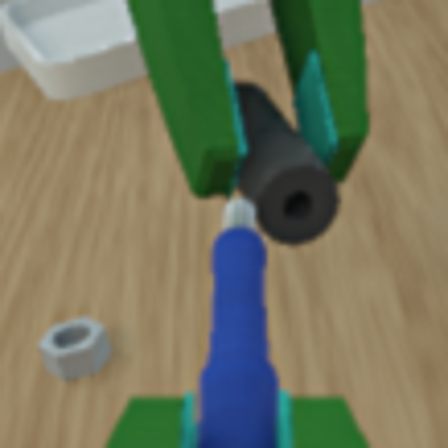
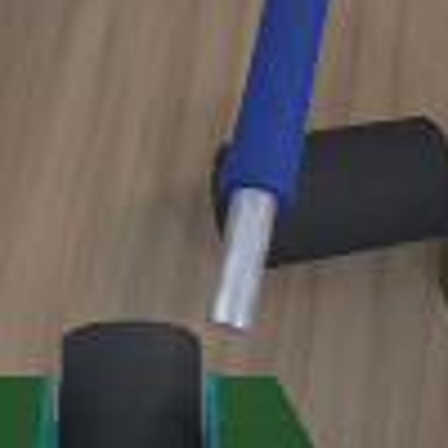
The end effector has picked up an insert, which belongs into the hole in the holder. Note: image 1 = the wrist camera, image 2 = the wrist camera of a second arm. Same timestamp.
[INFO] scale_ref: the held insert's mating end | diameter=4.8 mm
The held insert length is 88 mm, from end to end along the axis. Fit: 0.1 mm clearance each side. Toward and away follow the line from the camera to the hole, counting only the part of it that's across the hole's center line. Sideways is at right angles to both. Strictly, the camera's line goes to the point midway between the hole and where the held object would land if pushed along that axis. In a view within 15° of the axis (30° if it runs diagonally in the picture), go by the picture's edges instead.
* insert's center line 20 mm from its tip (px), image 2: (265, 149)
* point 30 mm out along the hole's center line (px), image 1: (356, 293)

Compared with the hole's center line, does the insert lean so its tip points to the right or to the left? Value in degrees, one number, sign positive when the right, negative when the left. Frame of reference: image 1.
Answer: 10

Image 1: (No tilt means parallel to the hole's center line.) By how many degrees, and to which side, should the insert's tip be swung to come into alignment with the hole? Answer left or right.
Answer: 10 degrees, left
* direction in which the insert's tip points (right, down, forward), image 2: [-0.23, 0.93, -0.29]
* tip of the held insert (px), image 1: (239, 213)
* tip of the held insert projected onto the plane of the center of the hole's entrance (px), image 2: (227, 337)

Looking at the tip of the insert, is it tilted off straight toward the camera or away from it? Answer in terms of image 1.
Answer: Away
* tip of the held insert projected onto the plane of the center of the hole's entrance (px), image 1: (238, 210)
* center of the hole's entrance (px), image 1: (298, 206)
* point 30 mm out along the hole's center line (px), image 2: (131, 74)
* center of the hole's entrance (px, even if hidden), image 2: (130, 338)
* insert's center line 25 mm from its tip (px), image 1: (239, 283)
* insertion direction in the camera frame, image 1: [-0.24, -0.45, 0.86]
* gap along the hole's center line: 1 mm

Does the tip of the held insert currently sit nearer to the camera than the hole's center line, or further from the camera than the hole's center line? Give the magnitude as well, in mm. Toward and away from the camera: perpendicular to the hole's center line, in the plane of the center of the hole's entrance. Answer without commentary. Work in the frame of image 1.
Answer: 5 mm nearer

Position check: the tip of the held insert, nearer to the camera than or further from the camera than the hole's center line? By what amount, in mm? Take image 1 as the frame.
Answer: 5 mm nearer

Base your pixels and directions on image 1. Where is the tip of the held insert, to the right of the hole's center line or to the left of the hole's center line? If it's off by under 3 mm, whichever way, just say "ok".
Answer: left

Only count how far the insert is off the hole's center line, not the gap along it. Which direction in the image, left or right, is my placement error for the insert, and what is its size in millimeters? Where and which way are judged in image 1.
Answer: Left, 8 mm
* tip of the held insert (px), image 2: (227, 328)

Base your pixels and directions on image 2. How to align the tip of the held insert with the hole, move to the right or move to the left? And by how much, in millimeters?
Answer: 10 mm left

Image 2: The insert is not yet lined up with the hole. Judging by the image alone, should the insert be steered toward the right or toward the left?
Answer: Toward the left
